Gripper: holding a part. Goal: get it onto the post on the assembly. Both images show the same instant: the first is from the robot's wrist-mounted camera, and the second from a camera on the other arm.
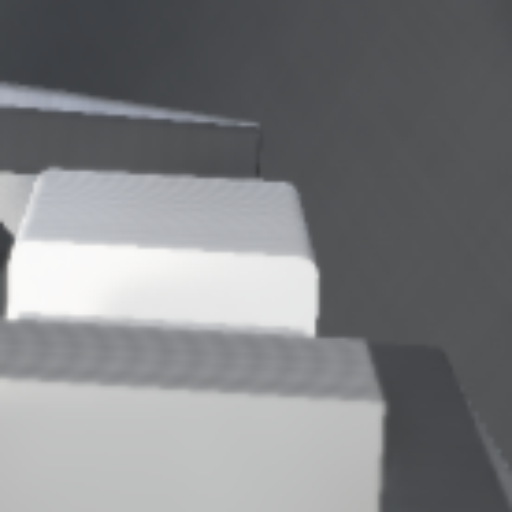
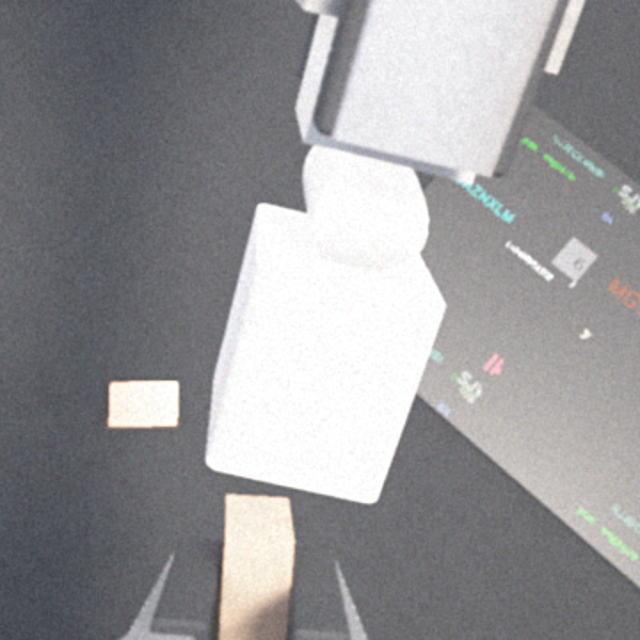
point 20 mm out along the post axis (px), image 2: (269, 370)
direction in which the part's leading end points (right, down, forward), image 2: [-0.23, 0.90, 0.37]
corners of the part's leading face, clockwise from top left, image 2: (215, 372), (355, 403), (377, 506), (204, 469)
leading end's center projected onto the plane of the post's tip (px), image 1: (139, 264)
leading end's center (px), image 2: (288, 432)

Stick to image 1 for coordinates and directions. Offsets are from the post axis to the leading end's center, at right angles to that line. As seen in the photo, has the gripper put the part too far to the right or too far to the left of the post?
It has put it too far to the left.
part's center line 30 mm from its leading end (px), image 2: (357, 201)
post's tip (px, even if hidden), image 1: (187, 238)
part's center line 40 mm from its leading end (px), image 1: (155, 456)
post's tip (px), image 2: (258, 516)
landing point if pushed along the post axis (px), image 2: (280, 535)

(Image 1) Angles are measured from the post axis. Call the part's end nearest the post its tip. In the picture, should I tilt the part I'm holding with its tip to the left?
Yes

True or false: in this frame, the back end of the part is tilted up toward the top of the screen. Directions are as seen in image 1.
False

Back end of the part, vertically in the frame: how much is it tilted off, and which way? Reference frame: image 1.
9°, down
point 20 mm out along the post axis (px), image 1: (229, 262)
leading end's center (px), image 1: (162, 282)

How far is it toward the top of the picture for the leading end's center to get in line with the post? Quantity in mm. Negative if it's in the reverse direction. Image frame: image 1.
2.5

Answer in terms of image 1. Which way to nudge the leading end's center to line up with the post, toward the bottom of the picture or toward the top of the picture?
up

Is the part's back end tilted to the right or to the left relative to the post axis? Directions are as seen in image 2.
right

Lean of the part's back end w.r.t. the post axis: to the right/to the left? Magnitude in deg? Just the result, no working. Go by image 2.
right, 11 degrees
